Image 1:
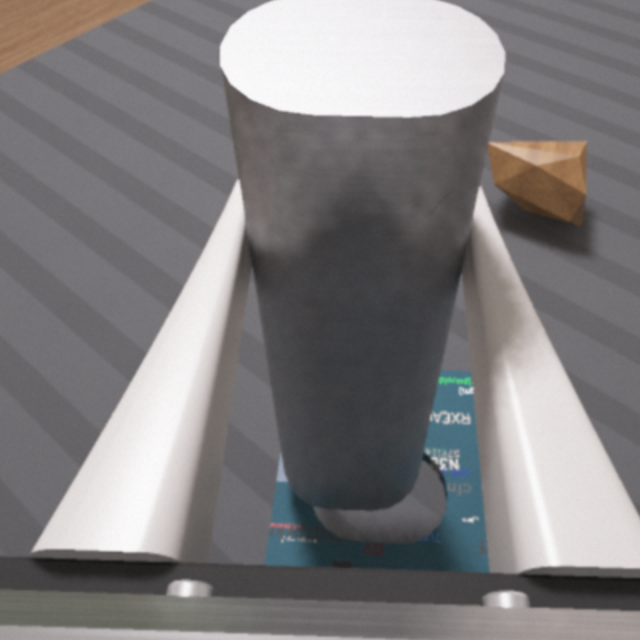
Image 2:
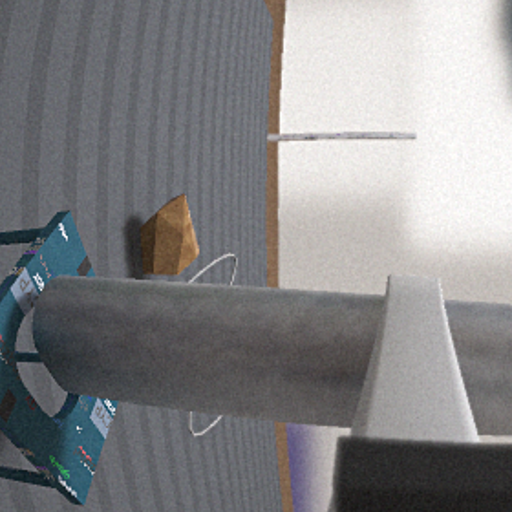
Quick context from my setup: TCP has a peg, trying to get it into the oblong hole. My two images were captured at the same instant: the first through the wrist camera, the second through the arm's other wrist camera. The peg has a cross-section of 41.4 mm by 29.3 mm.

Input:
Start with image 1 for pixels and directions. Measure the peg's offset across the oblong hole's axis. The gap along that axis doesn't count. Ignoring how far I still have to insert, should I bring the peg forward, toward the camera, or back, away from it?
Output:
I should bring it forward.
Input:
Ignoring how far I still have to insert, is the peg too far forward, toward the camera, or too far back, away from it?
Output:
It's too far back.
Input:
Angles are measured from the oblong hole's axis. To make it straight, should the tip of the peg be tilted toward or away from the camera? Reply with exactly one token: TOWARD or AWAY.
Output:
TOWARD
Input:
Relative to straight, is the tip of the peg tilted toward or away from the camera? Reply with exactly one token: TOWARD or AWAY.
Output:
AWAY
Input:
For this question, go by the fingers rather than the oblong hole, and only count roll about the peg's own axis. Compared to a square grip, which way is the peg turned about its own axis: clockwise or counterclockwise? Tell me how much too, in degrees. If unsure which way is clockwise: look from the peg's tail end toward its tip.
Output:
0°
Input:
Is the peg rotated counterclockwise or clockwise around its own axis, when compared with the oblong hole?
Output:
Counterclockwise
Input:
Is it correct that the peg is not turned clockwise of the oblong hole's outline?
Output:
Yes
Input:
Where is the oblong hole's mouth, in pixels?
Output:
[378, 489]
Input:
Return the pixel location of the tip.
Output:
[351, 458]
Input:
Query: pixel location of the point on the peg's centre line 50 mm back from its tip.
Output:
[353, 379]
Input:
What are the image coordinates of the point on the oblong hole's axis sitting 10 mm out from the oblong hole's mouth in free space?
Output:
[379, 475]
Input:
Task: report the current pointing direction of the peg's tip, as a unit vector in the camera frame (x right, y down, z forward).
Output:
[-0.01, 0.70, 0.71]
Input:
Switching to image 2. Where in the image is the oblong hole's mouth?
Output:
[51, 363]
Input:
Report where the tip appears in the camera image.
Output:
[68, 335]
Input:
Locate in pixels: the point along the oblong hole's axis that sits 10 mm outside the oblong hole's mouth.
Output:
[74, 364]
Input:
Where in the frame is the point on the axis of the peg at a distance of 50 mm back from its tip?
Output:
[206, 350]
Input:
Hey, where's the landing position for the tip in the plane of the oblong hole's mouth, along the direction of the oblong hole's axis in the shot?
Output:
[46, 335]
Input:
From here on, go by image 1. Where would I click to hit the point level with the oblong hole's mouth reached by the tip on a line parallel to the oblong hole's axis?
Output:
[352, 473]
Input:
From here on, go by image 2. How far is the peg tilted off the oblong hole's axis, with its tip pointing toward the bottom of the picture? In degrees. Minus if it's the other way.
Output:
-4
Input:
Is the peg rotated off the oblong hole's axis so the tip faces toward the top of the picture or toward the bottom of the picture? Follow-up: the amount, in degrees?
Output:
Up, 4°
